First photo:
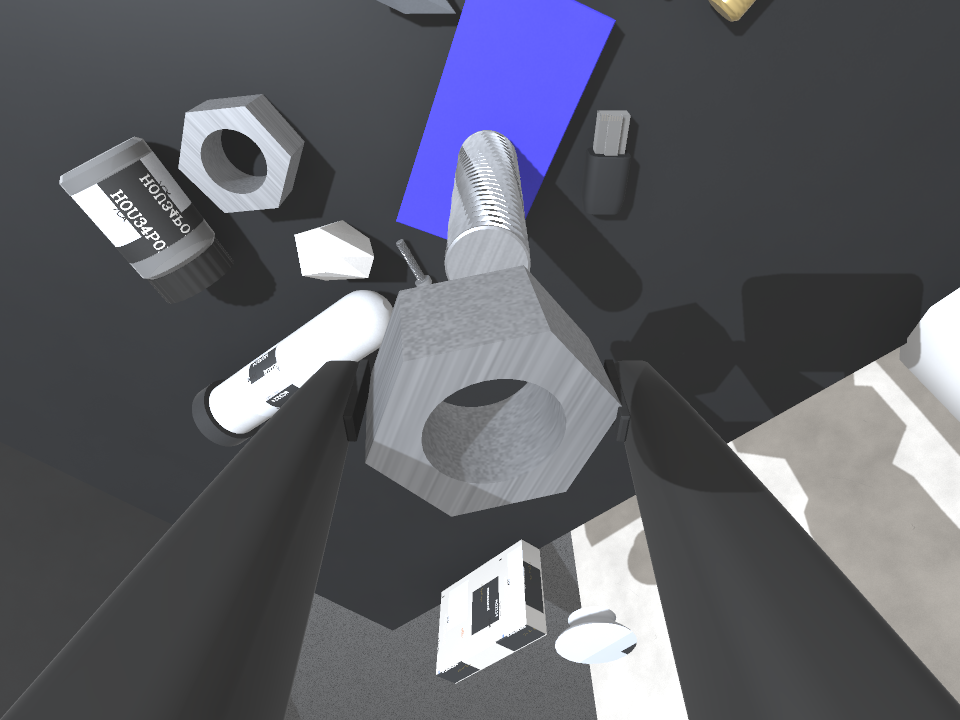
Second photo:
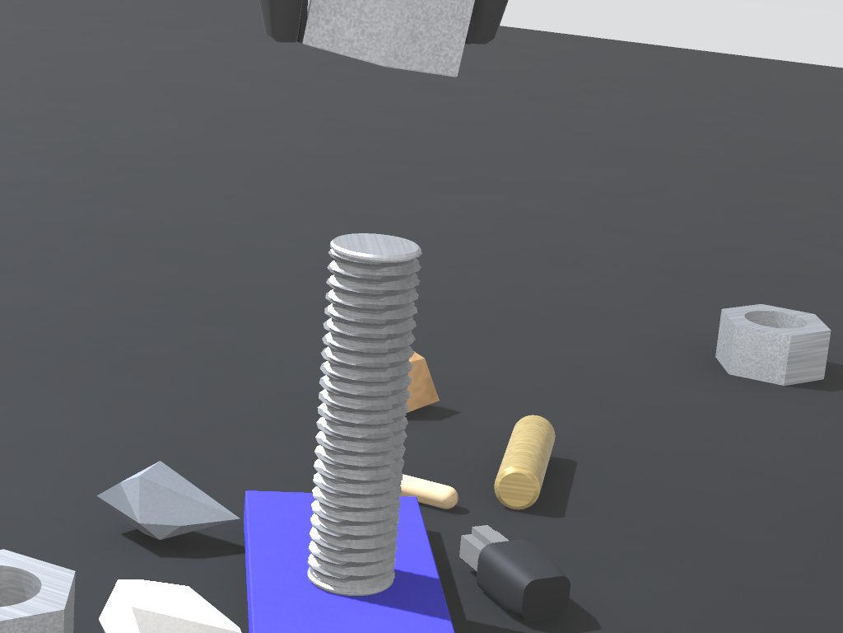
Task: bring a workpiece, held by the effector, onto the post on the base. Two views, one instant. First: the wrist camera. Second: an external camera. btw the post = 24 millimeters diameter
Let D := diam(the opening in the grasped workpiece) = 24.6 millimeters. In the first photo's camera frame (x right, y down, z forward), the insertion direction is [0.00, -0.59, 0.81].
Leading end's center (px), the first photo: [478, 360]
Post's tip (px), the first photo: [487, 267]
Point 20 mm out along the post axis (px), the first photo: [487, 306]
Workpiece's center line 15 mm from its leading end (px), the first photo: [490, 413]
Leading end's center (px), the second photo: [376, 55]
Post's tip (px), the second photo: [376, 244]
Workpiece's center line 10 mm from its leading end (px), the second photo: [384, 15]
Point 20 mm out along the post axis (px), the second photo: [381, 166]
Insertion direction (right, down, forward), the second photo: [-0.08, 0.96, 0.28]
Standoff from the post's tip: 0.0472 m
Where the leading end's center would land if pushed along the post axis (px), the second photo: [362, 240]
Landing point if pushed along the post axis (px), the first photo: [480, 253]
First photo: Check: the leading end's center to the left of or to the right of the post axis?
Left
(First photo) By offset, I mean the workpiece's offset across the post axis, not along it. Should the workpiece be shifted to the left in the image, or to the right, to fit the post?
It should be shifted to the right.
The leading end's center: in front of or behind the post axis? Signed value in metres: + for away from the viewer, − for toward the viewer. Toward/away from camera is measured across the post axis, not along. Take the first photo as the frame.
-0.0041
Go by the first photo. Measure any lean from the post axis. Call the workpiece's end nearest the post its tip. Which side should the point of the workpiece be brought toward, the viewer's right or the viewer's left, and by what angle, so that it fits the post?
The viewer's right, 9°
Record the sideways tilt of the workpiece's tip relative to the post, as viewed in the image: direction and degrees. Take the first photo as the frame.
Left, 9°
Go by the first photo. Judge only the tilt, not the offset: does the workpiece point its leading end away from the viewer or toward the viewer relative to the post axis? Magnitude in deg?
1° toward
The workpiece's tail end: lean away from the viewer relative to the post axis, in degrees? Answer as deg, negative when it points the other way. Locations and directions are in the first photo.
1
